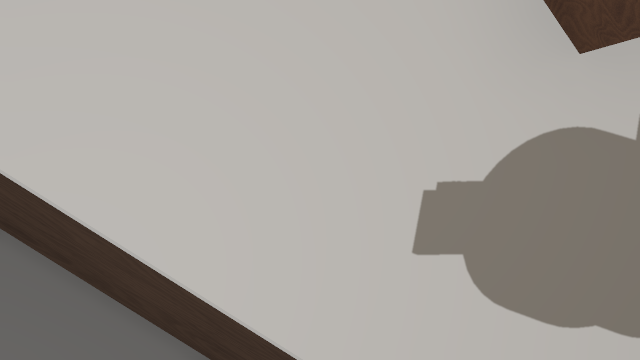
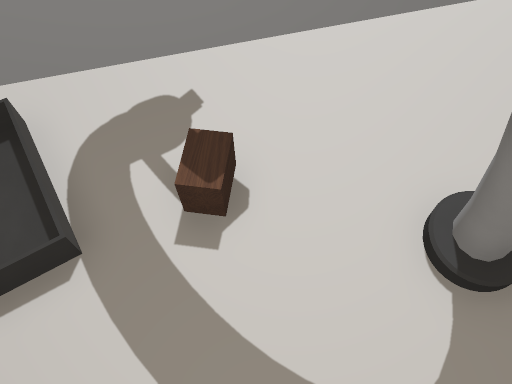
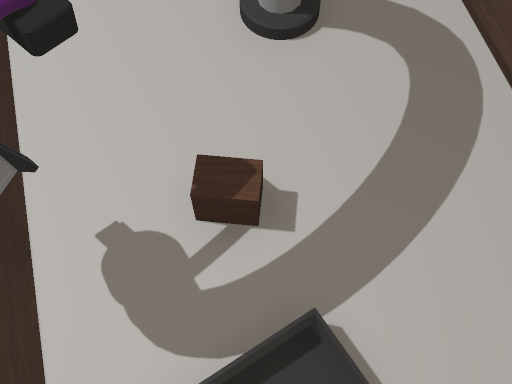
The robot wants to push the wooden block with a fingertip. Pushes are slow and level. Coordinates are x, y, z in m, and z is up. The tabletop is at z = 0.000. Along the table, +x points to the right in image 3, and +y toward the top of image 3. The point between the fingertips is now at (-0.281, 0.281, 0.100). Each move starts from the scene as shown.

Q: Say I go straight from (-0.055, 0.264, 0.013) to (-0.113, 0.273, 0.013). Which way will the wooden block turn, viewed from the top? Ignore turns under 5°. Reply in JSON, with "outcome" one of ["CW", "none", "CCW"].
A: {"outcome": "CW"}

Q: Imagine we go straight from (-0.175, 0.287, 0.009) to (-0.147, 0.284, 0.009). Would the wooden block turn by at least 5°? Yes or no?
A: Yes

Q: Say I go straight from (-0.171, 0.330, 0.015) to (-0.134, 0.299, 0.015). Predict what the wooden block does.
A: It slides along with almost no turn.

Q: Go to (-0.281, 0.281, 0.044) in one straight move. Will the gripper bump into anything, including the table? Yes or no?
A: No

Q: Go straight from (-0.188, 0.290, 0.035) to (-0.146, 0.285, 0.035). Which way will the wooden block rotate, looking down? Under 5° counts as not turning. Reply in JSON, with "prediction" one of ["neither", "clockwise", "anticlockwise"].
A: {"prediction": "anticlockwise"}

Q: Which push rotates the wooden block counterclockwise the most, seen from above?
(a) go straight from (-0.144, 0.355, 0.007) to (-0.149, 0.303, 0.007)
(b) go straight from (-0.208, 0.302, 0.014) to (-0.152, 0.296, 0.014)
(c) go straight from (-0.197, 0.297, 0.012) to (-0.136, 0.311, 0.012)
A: (a)

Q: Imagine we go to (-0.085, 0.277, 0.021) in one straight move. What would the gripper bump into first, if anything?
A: The wooden block
